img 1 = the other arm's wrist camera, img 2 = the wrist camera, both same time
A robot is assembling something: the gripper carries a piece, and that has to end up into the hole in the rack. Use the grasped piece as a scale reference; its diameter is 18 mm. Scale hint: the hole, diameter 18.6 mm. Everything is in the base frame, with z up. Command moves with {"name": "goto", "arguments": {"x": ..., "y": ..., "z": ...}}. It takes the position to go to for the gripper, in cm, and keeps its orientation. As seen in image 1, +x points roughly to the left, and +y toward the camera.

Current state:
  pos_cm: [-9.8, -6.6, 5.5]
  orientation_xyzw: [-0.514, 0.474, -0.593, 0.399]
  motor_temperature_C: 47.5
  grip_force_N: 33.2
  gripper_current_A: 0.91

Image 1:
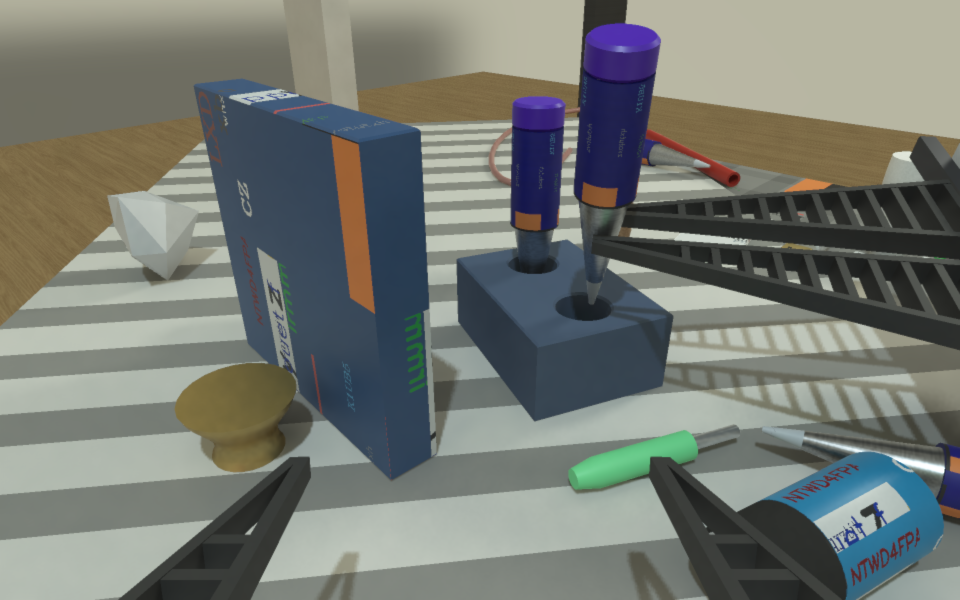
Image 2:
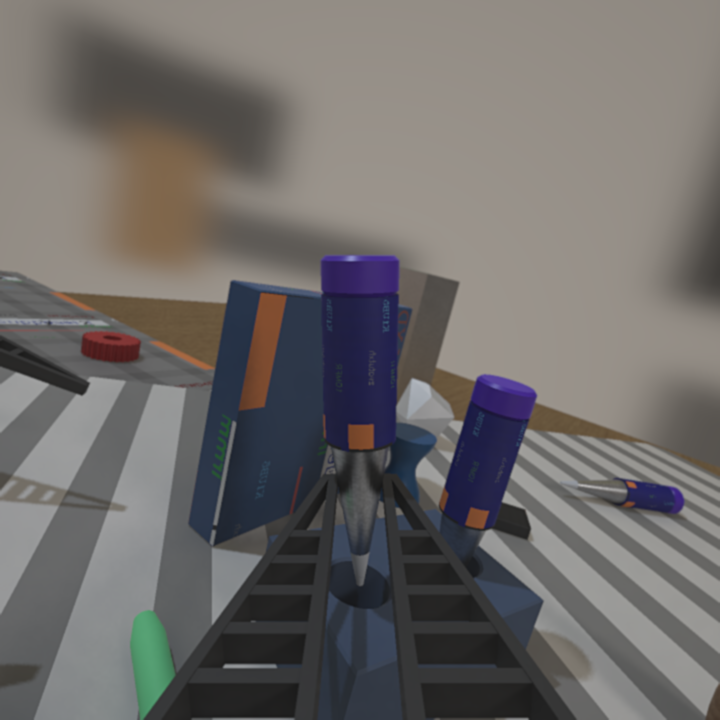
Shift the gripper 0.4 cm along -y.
{"name": "goto", "arguments": {"x": -9.8, "y": -7.0, "z": 5.5}}
